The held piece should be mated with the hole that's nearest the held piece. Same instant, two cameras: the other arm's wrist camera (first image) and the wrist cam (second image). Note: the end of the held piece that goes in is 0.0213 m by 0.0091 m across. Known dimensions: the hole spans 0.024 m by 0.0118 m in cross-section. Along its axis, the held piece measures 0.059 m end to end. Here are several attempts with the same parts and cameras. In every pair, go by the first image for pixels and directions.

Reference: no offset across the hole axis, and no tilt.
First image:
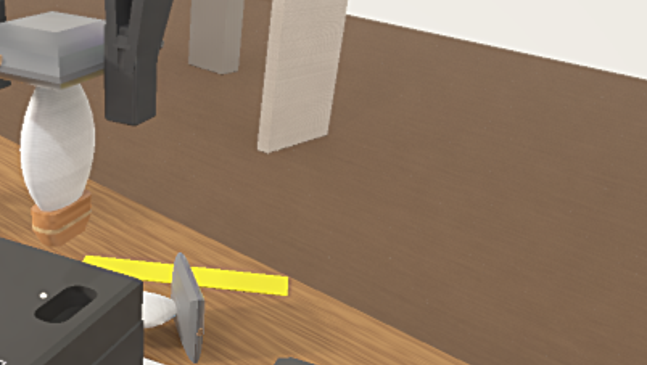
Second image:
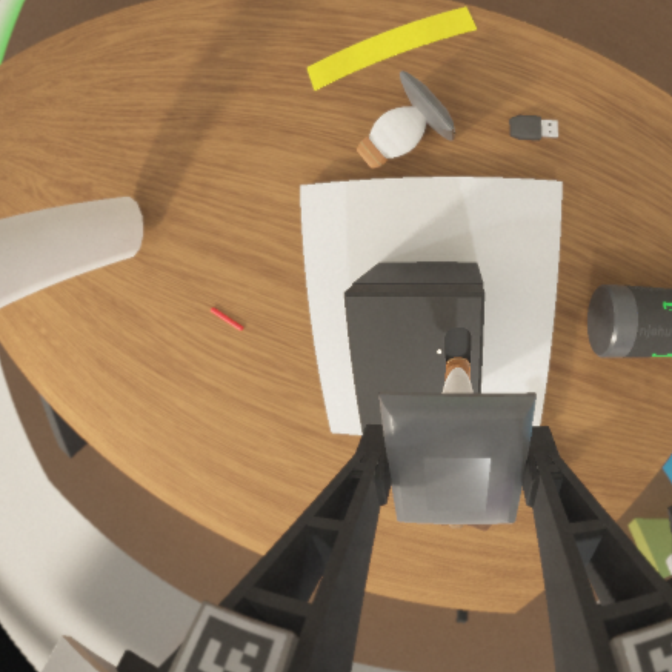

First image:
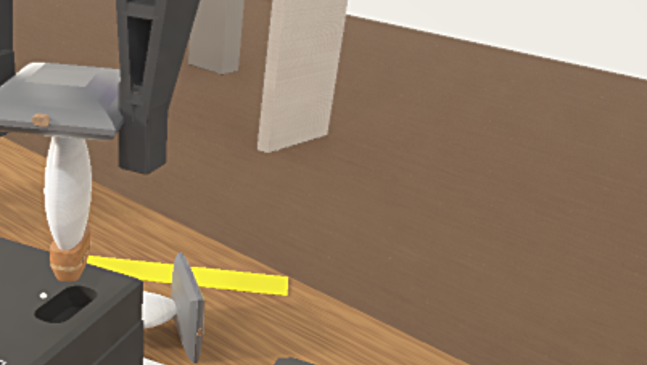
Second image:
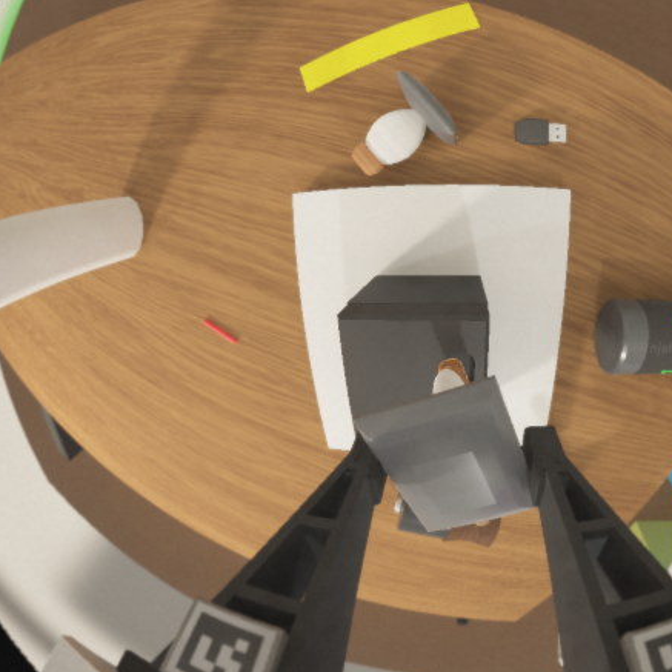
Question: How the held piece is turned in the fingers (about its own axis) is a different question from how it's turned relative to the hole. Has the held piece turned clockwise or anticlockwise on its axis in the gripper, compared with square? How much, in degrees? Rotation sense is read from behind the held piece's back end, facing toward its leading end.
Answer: 20.6° anticlockwise
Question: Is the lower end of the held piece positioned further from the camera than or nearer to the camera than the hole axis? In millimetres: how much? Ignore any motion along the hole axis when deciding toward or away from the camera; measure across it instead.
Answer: 5.7 mm further
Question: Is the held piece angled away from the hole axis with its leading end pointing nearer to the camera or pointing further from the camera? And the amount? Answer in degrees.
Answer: 0.0°
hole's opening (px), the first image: [66, 303]
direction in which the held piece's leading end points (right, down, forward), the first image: [-0.06, 0.84, 0.54]
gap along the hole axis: 9.2 mm

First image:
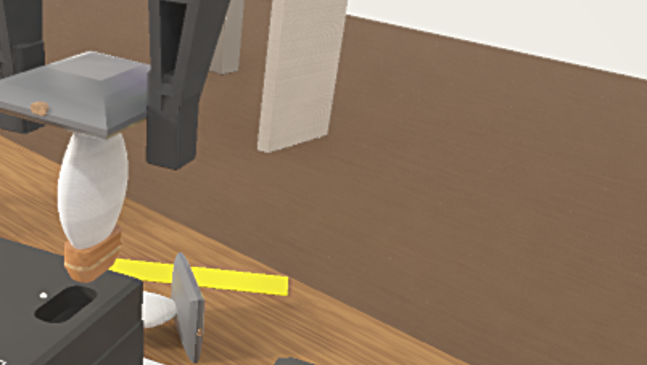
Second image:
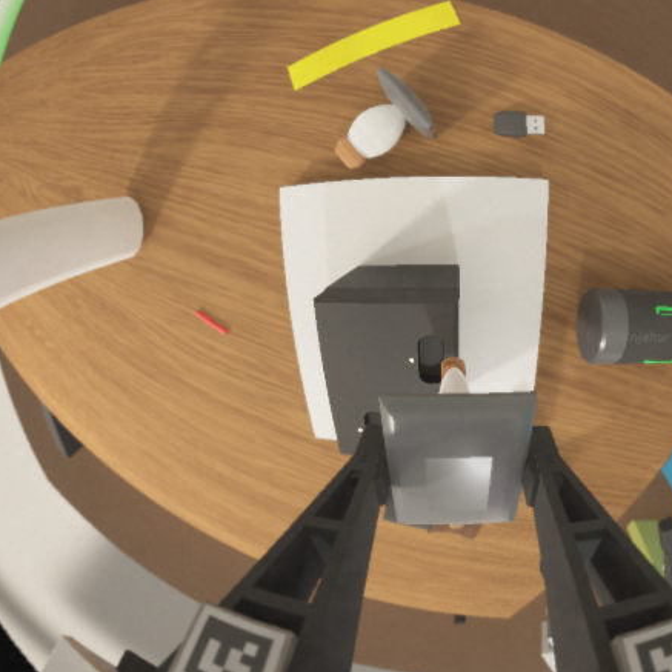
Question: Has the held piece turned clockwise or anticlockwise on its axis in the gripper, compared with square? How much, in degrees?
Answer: 0.0°
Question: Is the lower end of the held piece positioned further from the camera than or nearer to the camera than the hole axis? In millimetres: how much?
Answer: 5.3 mm nearer
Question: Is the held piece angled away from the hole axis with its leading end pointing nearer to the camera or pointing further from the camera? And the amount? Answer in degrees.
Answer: 1.3° further
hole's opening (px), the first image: [66, 303]
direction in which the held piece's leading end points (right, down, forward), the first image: [-0.10, 0.83, 0.55]
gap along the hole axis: 14.8 mm
